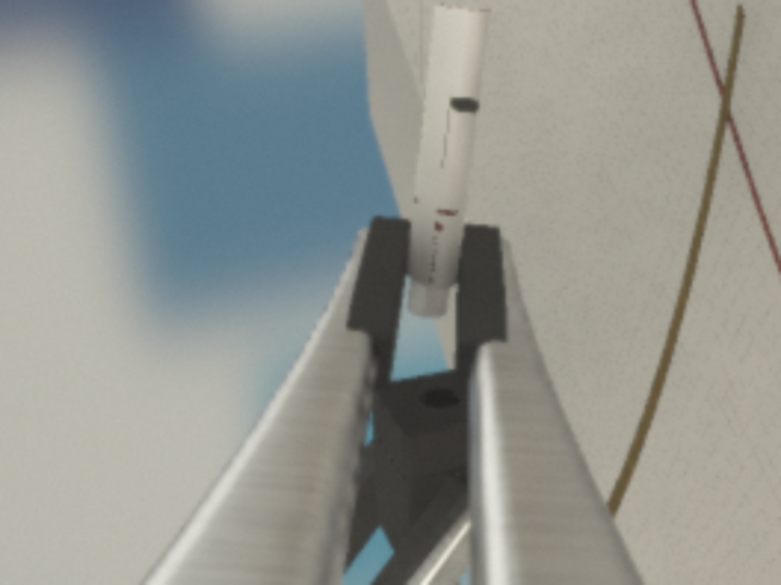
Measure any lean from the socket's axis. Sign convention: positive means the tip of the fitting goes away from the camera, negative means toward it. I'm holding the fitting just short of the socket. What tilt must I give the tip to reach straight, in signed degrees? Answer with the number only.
2.9
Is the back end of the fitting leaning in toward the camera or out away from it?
away
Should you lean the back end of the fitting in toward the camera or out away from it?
toward
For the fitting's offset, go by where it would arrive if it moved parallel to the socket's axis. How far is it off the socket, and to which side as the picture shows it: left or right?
1.7 mm to the left
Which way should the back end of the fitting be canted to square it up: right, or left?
It should be canted left.
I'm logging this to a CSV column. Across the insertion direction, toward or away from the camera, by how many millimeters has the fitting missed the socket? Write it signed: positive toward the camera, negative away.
-5.3
